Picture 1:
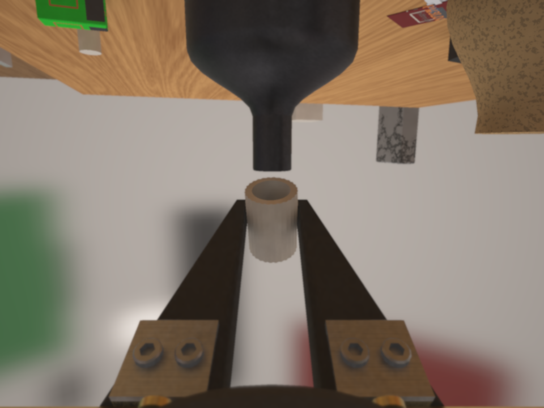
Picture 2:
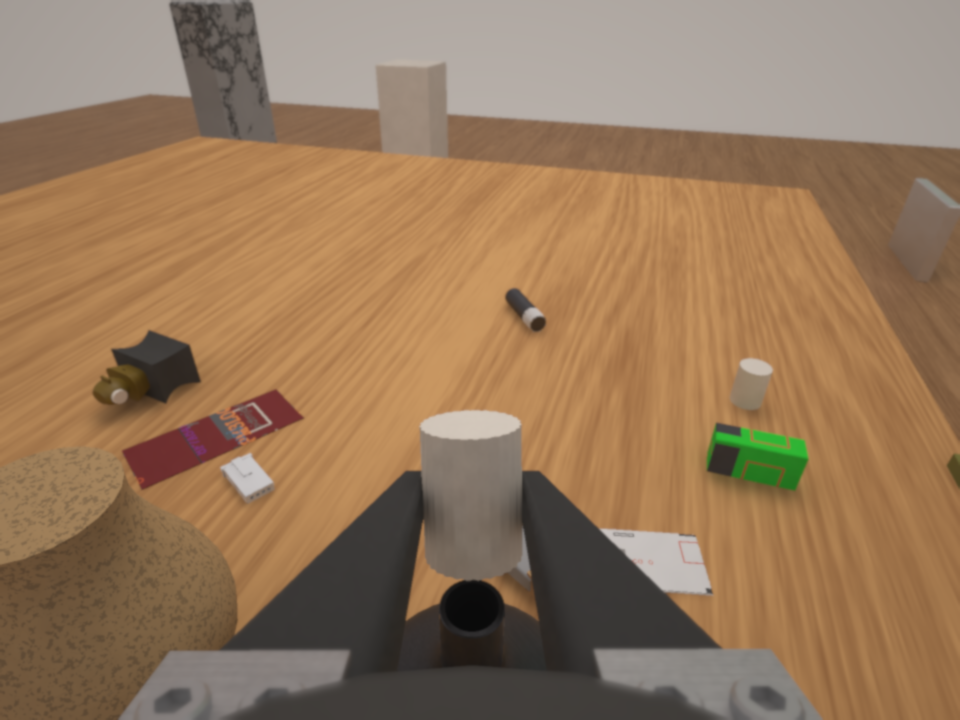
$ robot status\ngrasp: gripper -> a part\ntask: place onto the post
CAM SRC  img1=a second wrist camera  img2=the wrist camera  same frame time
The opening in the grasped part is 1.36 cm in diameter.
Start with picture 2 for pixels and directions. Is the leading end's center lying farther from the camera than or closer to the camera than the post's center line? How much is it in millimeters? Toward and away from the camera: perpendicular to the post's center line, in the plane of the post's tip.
farther, 6 mm
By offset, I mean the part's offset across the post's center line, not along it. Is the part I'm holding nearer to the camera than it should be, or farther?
It's farther than it should be.
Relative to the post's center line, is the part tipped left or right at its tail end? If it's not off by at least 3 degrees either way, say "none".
none
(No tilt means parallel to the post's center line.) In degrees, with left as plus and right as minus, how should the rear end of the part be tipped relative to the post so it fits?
-2°
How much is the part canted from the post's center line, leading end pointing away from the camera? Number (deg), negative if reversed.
-23
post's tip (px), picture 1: (272, 170)
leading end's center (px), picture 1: (271, 189)
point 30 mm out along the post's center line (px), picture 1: (272, 257)
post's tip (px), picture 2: (472, 606)
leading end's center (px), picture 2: (473, 553)
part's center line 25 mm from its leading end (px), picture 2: (470, 429)
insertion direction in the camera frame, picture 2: [-0.01, 0.84, 0.54]
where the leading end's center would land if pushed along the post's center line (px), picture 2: (473, 578)
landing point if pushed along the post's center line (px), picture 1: (271, 168)
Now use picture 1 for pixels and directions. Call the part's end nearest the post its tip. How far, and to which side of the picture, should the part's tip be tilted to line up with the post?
2° to the right
